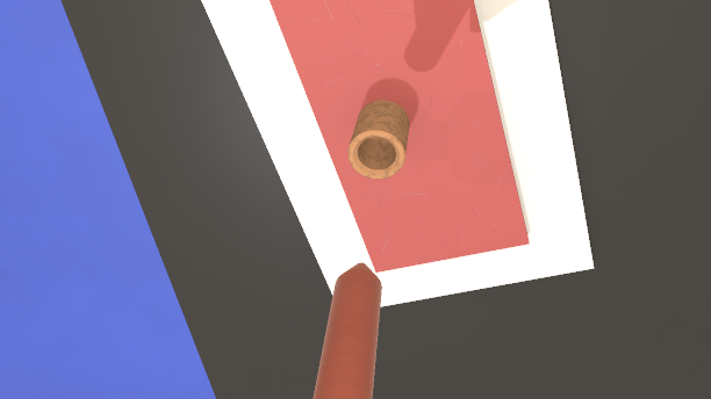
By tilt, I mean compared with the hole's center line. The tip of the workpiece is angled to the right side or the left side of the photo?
It is angled to the left side.
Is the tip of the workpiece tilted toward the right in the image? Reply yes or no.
no
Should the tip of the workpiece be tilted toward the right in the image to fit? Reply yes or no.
yes
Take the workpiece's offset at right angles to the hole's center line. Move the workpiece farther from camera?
No
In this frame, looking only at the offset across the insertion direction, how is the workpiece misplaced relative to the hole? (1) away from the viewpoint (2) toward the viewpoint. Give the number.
1
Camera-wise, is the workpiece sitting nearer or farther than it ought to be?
farther
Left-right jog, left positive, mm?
1.9 mm
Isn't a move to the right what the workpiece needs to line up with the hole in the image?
No
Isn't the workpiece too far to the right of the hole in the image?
Yes
